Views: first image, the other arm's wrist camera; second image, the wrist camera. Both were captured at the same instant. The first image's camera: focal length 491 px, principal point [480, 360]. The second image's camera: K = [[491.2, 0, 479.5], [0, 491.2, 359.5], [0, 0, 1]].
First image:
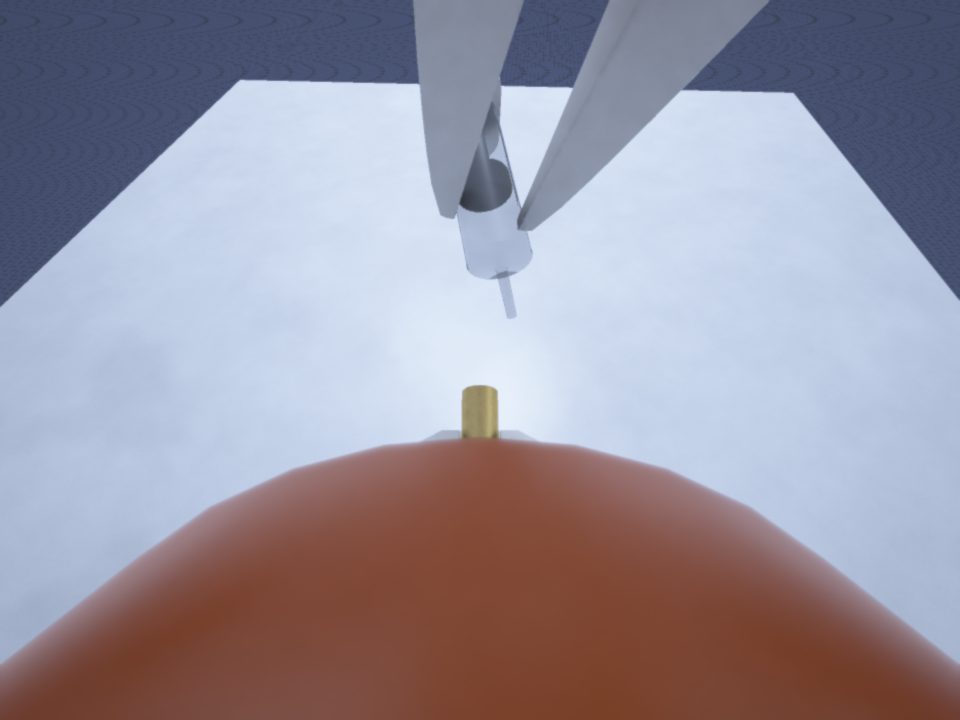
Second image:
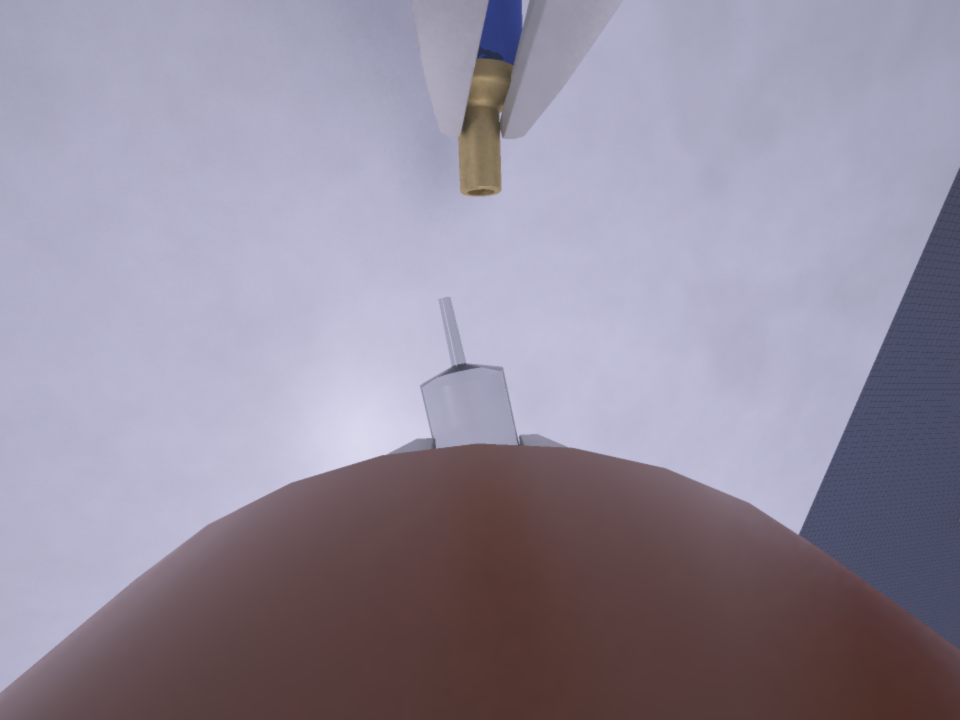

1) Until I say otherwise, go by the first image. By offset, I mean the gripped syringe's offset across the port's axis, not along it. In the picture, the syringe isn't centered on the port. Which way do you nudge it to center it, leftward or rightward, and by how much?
Leftward, 10 mm

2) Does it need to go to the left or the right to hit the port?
left

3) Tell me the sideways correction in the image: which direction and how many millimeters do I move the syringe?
Left, 10 mm

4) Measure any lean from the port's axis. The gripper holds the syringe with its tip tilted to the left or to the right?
The tip is tilted to the right.

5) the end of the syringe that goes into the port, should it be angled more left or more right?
left

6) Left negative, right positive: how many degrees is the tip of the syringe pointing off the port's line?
10°

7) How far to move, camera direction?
3 mm toward the camera.

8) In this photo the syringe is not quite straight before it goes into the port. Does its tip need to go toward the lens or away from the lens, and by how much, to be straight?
Toward the lens, 3°

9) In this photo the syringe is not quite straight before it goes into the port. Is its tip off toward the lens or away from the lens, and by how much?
Away from the lens, 3°
